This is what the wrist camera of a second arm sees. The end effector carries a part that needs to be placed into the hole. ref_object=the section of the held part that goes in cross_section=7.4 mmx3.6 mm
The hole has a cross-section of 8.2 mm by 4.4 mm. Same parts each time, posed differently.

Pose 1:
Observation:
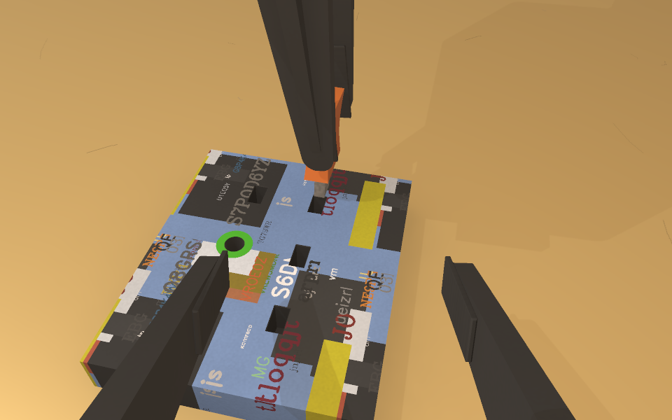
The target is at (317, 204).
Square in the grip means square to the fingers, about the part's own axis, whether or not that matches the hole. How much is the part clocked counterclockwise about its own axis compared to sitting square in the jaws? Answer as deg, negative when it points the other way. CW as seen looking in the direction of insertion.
0

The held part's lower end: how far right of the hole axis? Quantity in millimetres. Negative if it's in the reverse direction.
1

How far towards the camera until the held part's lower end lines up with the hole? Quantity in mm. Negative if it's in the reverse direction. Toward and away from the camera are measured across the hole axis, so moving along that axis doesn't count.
6
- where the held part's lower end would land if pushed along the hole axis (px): (321, 192)
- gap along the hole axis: 1 mm

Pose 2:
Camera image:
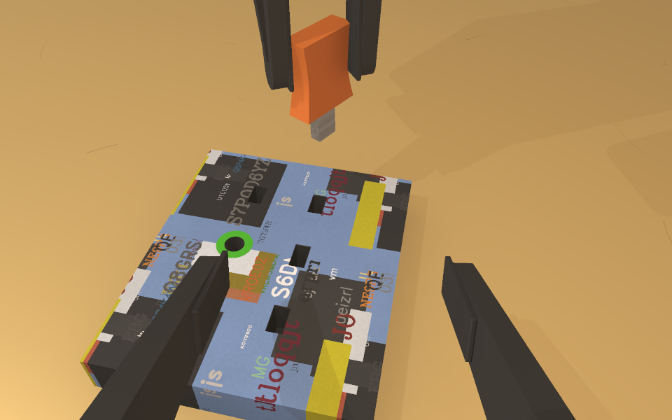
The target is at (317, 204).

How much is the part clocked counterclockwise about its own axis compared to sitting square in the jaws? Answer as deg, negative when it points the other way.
30

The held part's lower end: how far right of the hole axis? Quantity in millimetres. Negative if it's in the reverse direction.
2

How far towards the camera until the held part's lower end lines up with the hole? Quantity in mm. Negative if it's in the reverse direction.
8
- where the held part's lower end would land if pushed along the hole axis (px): (322, 188)
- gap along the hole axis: 23 mm

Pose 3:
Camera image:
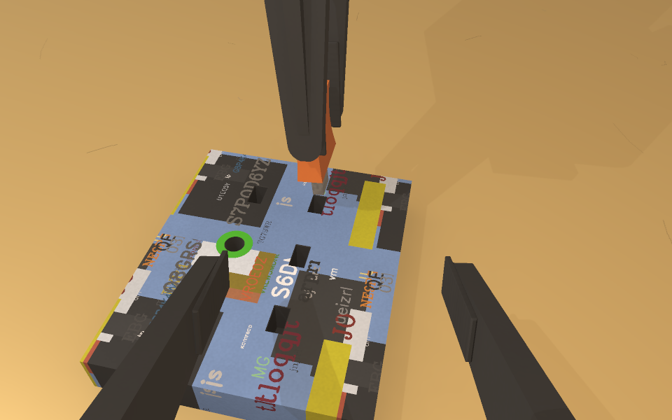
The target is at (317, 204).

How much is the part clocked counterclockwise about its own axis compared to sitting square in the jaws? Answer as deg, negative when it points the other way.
-2

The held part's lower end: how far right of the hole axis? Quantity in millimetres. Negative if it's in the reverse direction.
1

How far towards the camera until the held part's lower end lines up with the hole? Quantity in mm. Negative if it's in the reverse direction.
2
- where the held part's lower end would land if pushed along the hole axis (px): (320, 199)
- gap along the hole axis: 6 mm

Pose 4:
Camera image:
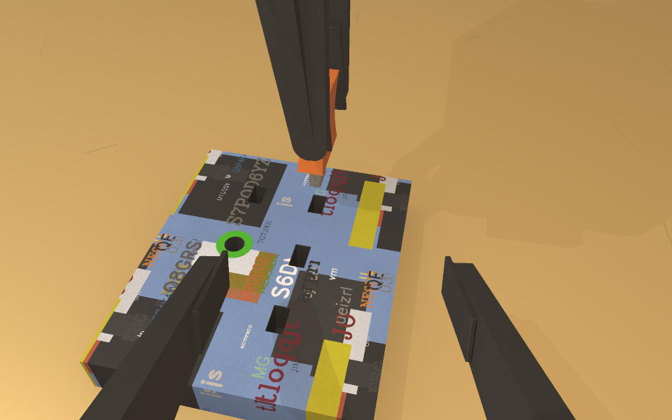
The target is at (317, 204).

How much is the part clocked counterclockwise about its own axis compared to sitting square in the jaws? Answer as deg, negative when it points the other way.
0

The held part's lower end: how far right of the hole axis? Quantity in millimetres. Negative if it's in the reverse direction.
0

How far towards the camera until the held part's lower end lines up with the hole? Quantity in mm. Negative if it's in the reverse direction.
0
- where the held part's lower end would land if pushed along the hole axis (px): (317, 204)
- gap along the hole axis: 11 mm

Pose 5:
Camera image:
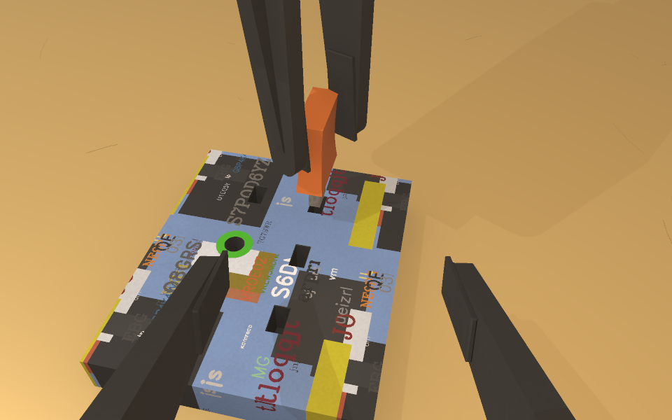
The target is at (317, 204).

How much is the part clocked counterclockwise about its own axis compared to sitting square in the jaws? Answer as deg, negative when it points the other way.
30

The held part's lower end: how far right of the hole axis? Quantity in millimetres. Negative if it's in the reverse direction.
0

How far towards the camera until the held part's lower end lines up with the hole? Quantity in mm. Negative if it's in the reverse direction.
-5
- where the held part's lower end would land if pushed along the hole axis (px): (317, 215)
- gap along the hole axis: 7 mm
